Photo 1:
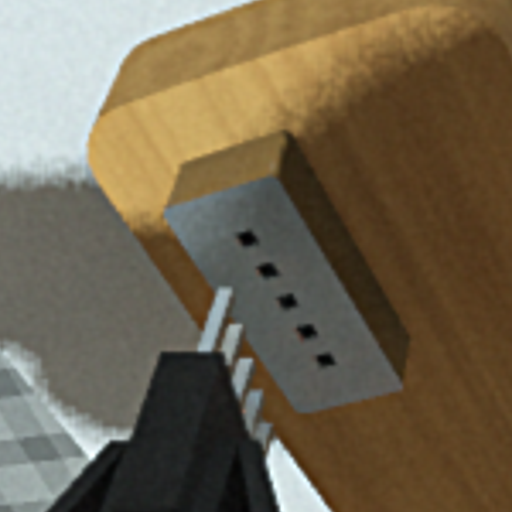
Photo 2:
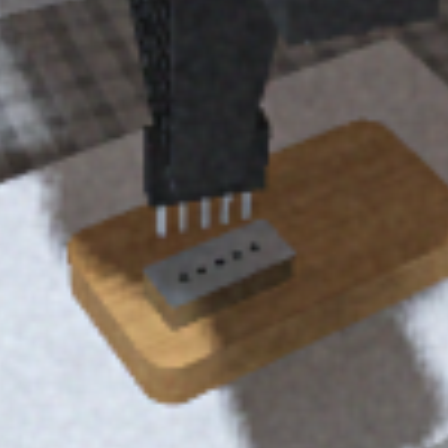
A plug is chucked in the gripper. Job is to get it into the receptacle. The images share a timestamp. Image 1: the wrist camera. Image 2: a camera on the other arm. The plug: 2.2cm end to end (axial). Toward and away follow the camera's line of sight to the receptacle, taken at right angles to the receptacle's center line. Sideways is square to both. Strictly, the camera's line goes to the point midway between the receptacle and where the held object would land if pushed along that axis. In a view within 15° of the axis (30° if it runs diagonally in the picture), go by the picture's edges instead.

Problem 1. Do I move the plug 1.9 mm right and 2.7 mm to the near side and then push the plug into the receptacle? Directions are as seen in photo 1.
No. That move goes the wrong way. Swing the plug's rear end 2 degrees right, pivoting on its leading end. Twist it 16 degrees counterclockwise, as seen from its rear end. Move the plug 1.9 mm right and 2.7 mm to the far side. Then guide it straight in.
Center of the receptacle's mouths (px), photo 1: (287, 303)
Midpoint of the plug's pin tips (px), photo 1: (247, 363)
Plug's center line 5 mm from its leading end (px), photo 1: (232, 412)
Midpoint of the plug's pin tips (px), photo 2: (203, 225)
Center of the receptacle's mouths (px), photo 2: (219, 261)
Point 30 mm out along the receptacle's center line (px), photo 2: (224, 123)
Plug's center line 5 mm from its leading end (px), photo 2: (204, 203)
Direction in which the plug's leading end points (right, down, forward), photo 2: [-0.01, 0.63, 0.77]
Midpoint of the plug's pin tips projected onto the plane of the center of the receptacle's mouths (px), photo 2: (202, 267)
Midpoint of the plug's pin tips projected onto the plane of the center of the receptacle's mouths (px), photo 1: (270, 273)
